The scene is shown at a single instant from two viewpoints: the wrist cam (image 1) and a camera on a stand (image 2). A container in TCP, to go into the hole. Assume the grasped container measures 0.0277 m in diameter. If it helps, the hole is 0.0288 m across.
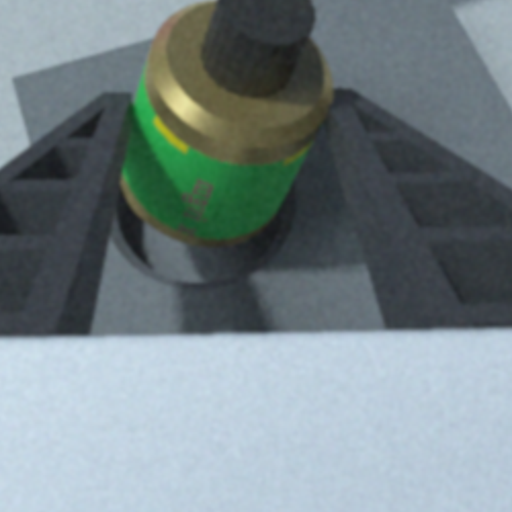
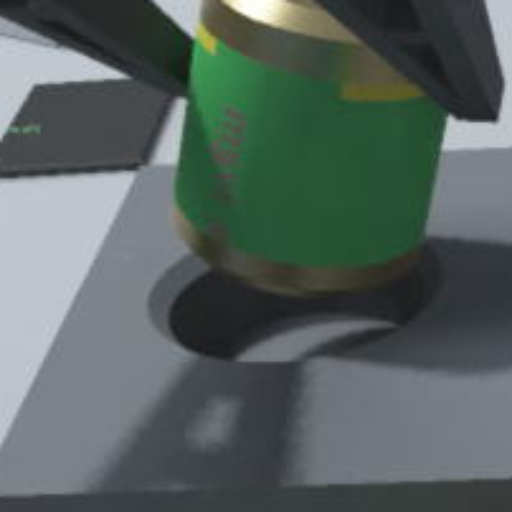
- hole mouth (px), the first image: (199,197)
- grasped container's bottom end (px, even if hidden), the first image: (198,179)
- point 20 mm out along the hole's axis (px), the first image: (196,139)
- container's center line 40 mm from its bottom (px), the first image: (261,23)
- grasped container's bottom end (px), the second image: (294,244)
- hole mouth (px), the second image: (295,285)
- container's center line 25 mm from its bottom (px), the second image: (330,34)
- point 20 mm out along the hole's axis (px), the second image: (274,119)
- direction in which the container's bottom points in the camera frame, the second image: [-0.18, 0.91, 0.37]
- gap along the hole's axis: 5 mm
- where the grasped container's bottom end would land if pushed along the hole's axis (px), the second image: (299,281)
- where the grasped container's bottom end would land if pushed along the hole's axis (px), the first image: (199,192)

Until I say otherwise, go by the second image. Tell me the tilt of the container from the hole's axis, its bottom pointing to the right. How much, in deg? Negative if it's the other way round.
-15

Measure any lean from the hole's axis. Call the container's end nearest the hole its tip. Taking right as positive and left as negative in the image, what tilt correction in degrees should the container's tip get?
15°

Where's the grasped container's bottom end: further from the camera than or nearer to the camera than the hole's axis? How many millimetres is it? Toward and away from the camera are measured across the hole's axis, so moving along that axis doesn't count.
further, 1 mm

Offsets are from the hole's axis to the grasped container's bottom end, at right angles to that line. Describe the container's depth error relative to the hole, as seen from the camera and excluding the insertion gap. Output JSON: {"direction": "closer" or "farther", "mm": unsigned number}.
{"direction": "farther", "mm": 1}
